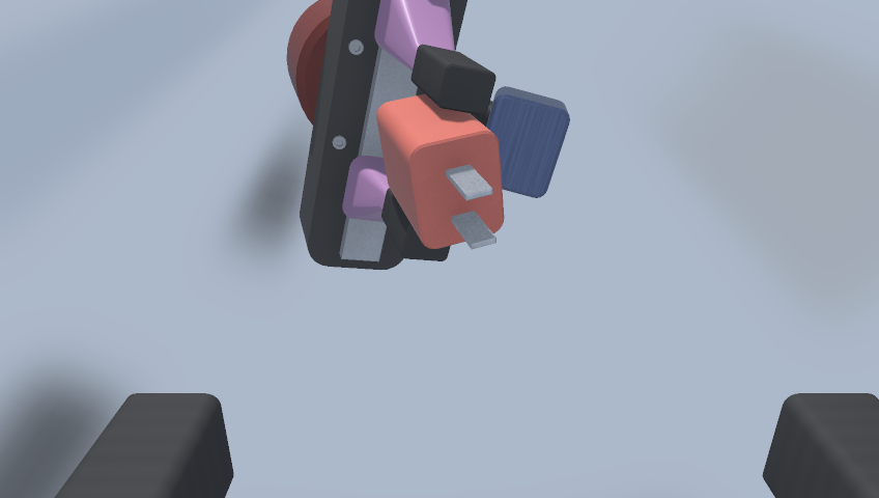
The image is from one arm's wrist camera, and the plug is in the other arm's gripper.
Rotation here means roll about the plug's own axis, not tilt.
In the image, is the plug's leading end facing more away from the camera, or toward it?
toward
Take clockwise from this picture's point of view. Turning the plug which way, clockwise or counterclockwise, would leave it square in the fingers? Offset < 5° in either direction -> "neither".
clockwise
